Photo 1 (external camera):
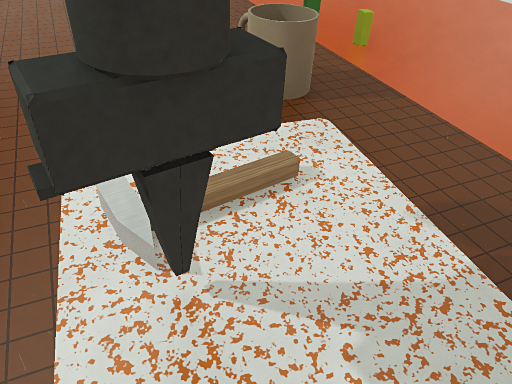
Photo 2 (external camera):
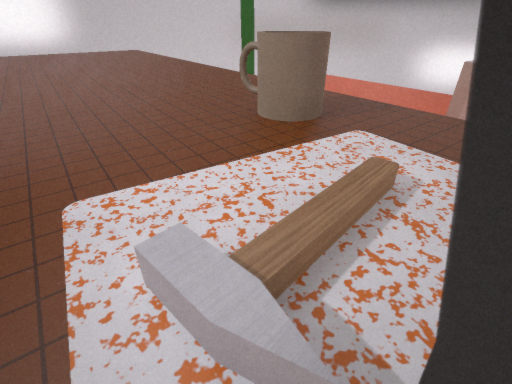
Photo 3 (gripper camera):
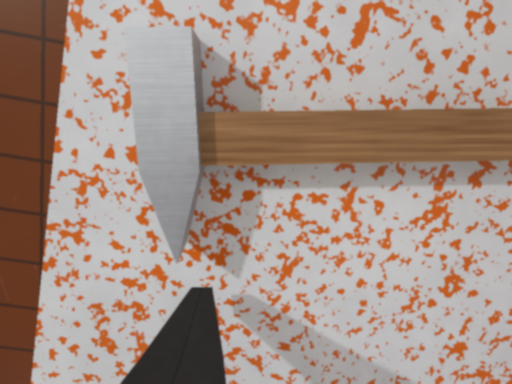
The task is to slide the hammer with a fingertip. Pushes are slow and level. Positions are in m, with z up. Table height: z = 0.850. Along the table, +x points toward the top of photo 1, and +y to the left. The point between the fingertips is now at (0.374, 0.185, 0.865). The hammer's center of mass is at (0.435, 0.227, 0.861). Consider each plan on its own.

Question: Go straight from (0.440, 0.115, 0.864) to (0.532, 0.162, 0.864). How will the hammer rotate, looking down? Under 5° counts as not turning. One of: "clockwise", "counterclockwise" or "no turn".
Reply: counterclockwise

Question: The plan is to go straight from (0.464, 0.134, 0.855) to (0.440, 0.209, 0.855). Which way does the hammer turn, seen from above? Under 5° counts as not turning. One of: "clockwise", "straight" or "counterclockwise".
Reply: counterclockwise

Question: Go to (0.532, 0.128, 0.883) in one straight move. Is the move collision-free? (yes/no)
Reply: yes

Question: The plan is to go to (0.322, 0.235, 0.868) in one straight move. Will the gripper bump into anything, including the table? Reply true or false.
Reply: false

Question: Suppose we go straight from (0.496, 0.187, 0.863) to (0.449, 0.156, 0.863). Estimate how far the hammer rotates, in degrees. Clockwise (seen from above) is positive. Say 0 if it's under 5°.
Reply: 30

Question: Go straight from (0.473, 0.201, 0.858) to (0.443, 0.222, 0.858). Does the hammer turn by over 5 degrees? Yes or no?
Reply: Yes

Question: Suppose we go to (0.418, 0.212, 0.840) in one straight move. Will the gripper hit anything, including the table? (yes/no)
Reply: yes

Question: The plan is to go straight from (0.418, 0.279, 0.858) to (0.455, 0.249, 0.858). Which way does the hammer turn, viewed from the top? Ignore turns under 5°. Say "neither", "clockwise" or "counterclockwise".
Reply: clockwise

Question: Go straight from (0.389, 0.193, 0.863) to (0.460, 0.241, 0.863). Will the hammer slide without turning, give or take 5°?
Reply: No

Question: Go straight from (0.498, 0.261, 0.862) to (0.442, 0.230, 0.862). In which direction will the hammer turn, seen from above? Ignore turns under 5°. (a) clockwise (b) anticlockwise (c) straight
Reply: c
